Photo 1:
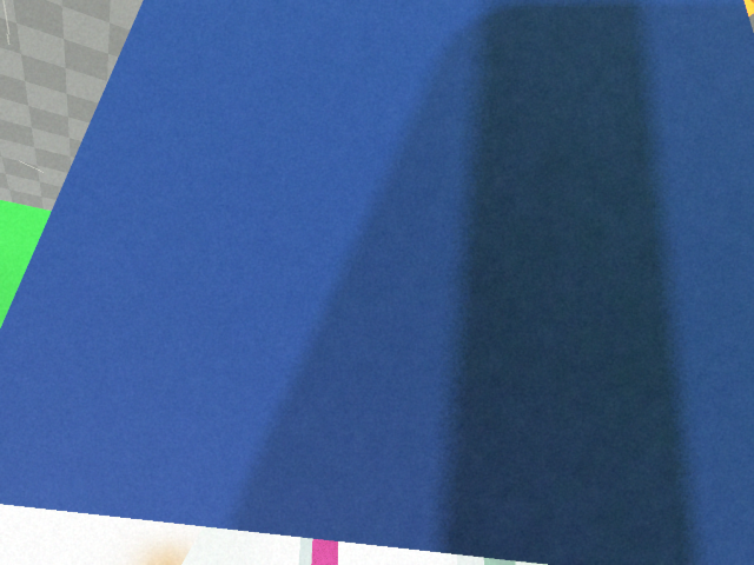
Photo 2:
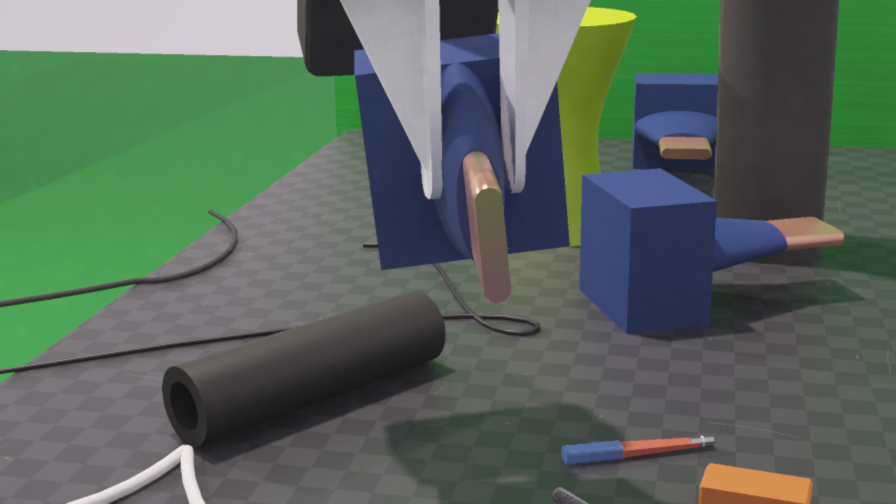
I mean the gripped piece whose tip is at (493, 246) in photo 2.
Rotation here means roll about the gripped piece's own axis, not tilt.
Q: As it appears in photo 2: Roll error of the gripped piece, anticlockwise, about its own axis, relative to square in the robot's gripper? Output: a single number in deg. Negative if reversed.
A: 6.0
